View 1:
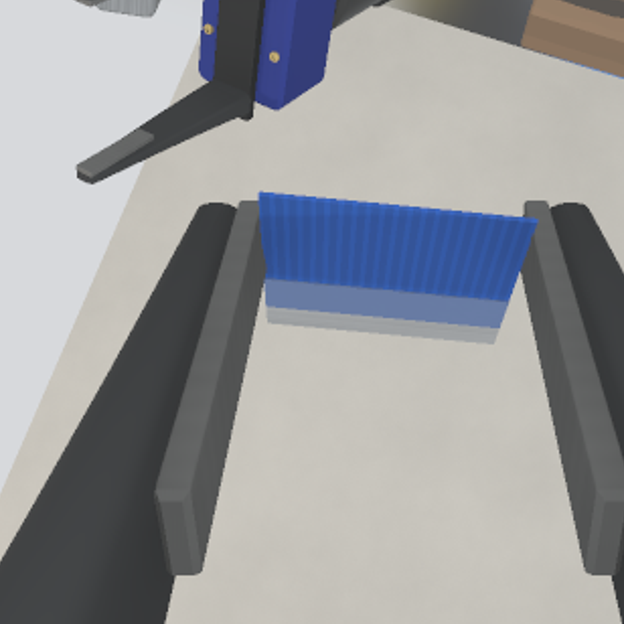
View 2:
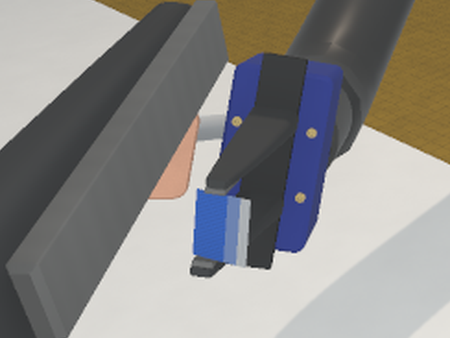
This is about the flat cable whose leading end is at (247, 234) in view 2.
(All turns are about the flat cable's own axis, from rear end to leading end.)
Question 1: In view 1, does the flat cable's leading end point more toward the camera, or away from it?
Away
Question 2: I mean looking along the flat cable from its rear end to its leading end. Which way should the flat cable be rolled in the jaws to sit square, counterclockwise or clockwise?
Counterclockwise
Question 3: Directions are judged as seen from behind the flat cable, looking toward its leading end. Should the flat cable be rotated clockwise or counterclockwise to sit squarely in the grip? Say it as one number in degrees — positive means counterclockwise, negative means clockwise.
4
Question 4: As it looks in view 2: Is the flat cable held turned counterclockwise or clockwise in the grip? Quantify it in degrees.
4° counterclockwise
